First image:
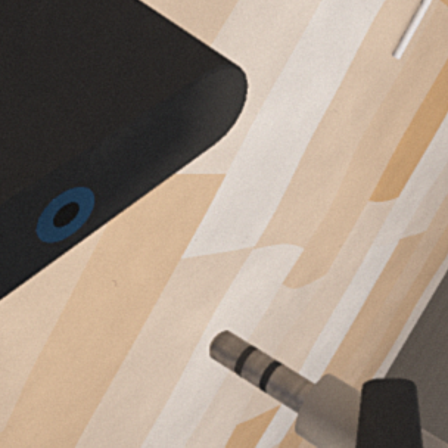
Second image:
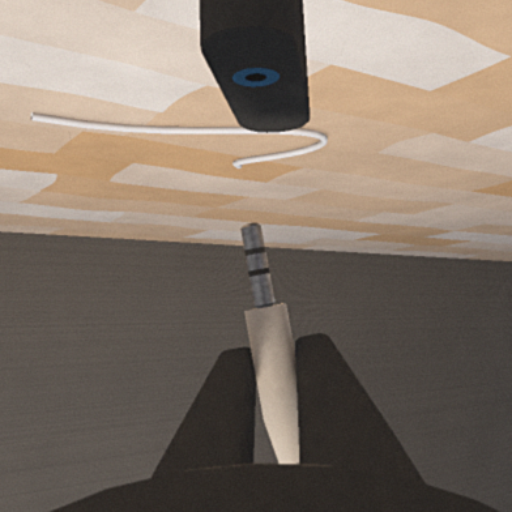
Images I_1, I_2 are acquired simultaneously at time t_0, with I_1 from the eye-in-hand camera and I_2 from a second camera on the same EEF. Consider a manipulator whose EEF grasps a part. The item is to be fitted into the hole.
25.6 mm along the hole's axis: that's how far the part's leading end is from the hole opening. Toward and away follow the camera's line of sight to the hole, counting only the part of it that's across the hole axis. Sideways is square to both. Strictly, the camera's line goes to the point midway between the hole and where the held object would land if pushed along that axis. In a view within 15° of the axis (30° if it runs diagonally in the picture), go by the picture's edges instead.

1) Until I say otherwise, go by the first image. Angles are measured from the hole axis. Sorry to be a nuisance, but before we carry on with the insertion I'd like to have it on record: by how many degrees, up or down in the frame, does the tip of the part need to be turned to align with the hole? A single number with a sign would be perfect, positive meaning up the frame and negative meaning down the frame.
+7°
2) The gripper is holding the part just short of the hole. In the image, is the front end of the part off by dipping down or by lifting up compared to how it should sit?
down
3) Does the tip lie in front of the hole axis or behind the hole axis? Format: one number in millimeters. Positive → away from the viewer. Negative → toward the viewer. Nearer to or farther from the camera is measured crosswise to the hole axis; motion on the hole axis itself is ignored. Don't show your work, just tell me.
2.4
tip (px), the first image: (216, 342)
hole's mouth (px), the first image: (66, 214)
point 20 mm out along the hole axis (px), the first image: (174, 309)
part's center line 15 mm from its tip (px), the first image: (322, 408)
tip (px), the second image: (250, 224)
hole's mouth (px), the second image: (255, 77)
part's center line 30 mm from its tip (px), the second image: (283, 405)
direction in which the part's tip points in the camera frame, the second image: [-0.18, -0.97, 0.14]
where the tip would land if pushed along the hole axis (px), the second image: (244, 80)
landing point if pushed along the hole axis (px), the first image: (76, 219)
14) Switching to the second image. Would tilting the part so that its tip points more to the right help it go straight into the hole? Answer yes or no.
yes
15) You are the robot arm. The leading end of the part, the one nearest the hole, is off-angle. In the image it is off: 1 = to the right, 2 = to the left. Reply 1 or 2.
2
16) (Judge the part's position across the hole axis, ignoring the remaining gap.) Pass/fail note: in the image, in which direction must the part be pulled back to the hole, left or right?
Right
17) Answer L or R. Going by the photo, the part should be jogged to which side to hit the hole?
R
